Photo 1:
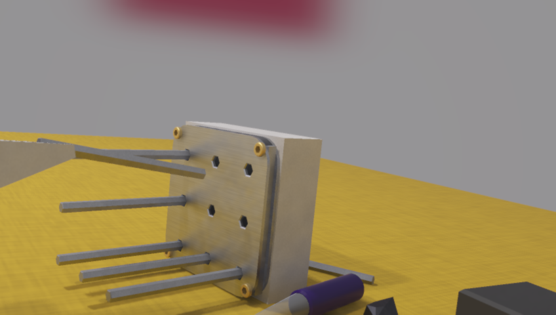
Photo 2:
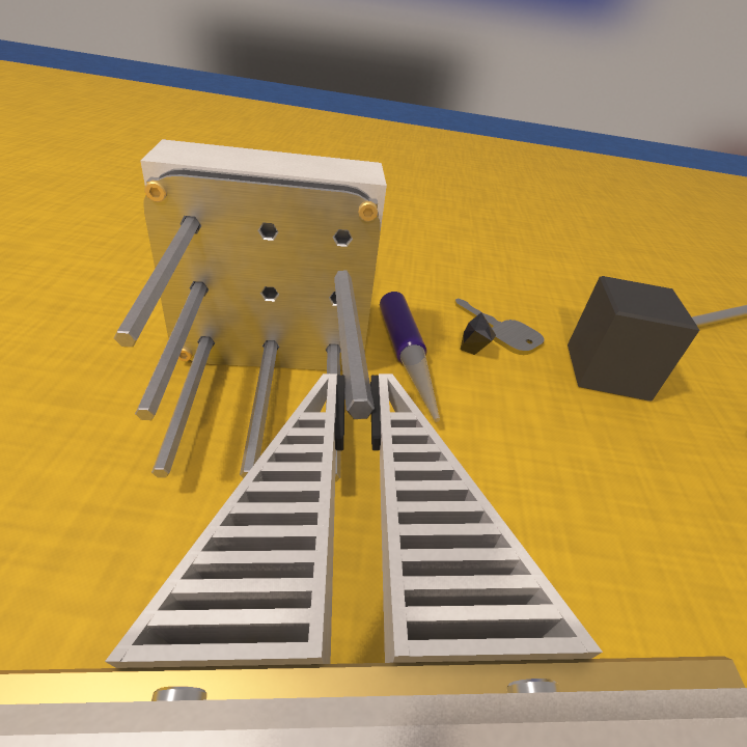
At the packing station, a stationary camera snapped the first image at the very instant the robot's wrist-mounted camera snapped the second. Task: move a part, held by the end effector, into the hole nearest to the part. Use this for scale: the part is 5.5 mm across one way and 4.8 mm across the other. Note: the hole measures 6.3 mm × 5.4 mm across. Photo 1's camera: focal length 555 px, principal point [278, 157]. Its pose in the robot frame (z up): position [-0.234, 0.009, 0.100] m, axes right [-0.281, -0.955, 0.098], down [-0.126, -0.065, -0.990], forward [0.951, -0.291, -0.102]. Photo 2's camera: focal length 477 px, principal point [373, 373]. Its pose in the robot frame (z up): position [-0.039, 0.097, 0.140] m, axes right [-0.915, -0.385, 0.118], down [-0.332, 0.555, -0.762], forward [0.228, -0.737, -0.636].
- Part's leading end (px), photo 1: [202, 174]
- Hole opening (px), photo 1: [248, 170]
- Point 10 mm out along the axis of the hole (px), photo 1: [232, 170]
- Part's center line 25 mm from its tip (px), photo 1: [156, 165]
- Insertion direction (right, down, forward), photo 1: [0.73, 0.00, 0.68]
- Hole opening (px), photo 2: [342, 238]
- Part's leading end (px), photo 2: [342, 277]
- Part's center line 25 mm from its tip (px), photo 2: [346, 307]
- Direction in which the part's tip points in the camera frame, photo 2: [-0.10, -0.51, 0.85]
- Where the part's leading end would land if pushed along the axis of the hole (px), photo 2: [342, 241]
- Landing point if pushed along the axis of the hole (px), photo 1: [247, 173]

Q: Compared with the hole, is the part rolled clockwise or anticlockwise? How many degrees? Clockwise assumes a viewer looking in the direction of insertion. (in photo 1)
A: Anticlockwise, 5.6°

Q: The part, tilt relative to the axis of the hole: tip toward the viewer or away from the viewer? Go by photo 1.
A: Away

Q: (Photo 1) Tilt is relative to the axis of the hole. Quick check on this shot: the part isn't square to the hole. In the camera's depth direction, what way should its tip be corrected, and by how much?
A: Toward the camera, 3.0°

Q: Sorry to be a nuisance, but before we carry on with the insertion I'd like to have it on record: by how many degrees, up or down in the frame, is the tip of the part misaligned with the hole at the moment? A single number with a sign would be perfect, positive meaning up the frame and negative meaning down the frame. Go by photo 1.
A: -9.2°

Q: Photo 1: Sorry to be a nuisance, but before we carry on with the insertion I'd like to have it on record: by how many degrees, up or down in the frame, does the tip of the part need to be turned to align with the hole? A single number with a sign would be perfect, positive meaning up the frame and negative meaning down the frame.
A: +9.2°

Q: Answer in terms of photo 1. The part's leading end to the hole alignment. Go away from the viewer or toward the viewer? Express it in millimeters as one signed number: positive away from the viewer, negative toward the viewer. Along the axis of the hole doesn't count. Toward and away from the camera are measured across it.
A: 0

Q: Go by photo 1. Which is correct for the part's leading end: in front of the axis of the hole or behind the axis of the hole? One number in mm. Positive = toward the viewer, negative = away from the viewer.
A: 0

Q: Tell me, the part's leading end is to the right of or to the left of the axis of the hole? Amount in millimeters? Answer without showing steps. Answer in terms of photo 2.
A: 0 mm
